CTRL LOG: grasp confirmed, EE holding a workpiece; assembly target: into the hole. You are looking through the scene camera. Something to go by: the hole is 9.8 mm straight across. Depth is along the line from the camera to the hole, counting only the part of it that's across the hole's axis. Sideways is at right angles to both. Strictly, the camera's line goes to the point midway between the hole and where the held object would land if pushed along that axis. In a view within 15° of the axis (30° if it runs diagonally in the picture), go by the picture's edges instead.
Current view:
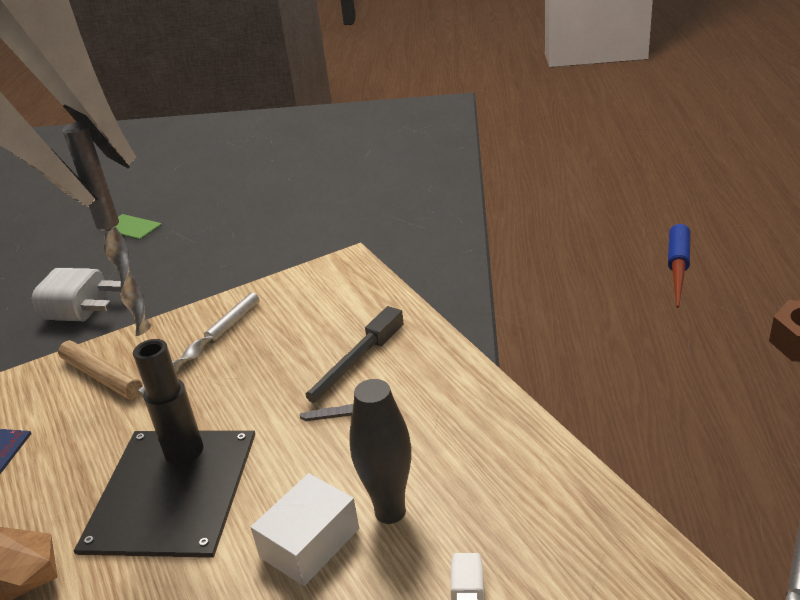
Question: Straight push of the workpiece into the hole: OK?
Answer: Yes. It's lined up and straight, so slide it straight in.
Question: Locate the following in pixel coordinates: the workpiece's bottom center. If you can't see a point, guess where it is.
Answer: (143, 330)
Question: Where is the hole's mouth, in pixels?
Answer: (149, 348)
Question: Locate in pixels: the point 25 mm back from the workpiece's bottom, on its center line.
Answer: (127, 284)
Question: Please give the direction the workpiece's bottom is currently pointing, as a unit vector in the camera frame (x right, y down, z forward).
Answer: [0.10, 0.82, 0.56]
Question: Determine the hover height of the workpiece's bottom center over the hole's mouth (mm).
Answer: 10.6 mm
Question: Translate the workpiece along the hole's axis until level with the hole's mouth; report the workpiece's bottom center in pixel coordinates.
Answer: (149, 348)
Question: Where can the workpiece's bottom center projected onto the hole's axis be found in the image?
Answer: (143, 330)
